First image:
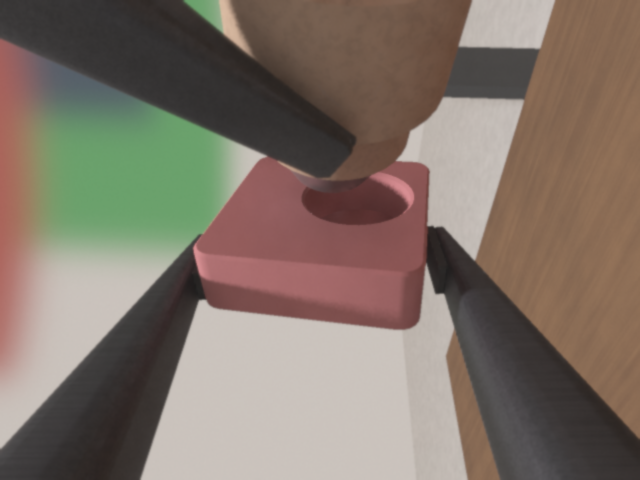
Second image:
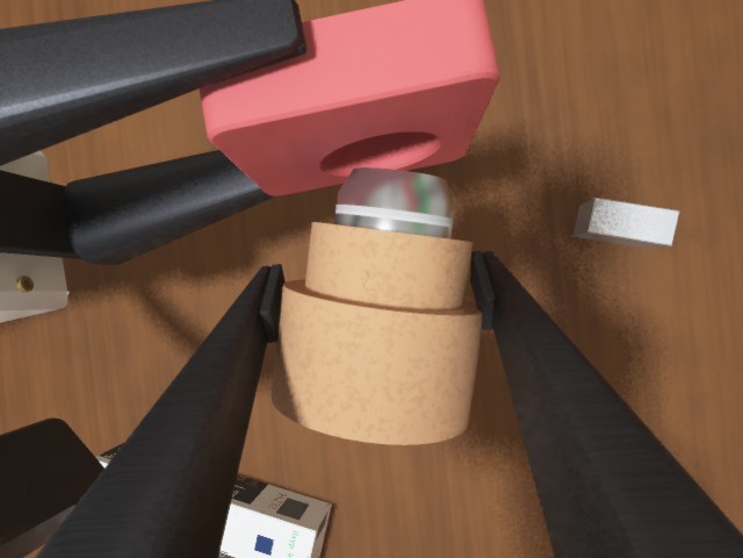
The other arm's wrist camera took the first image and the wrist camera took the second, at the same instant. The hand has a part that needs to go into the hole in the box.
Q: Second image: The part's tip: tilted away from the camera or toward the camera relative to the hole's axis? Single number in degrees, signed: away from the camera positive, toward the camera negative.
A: -8
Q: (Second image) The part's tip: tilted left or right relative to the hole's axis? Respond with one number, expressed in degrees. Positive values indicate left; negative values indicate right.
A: -19
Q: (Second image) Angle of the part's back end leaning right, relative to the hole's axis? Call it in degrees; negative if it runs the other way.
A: -19
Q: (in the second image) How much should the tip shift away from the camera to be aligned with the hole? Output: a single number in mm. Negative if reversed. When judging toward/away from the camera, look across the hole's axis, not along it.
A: 7.2
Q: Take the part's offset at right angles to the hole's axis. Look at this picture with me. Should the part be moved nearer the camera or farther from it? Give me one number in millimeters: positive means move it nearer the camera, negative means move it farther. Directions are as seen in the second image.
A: -7.2 mm
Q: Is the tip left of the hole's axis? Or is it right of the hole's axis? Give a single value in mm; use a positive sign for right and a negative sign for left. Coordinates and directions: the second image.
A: 3.4
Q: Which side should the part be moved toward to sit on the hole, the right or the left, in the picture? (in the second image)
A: left
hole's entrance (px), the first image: (357, 195)
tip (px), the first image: (330, 163)
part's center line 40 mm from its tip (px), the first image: (342, 11)
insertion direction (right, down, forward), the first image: [0.05, 0.82, 0.57]
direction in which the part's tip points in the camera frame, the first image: [-0.03, 0.58, 0.82]
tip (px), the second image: (399, 175)
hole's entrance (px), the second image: (380, 156)
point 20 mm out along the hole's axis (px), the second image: (396, 238)
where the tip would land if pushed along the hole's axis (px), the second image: (393, 143)
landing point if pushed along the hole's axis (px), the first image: (331, 188)
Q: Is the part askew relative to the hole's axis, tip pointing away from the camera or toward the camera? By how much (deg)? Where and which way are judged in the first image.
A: away, 20°
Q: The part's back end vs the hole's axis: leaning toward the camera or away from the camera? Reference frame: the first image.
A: toward
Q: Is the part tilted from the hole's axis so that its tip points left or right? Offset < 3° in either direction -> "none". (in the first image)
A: left
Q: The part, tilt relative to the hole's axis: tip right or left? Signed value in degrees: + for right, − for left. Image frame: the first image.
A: -5
